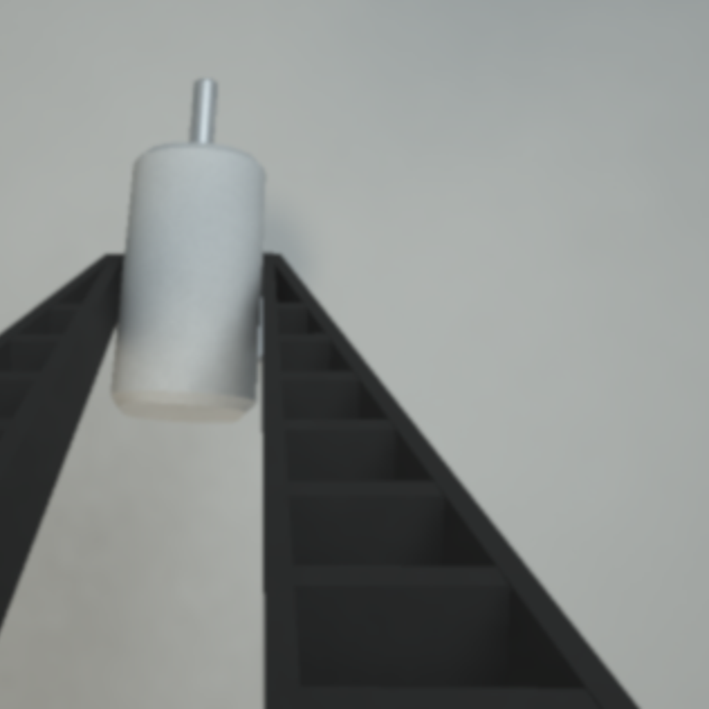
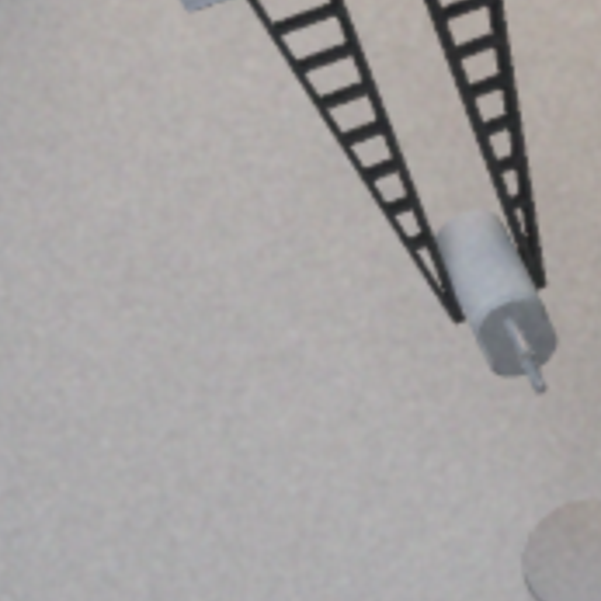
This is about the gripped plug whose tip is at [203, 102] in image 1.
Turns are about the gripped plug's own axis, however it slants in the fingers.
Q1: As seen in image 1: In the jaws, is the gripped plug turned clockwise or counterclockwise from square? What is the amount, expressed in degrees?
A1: clockwise, 6°
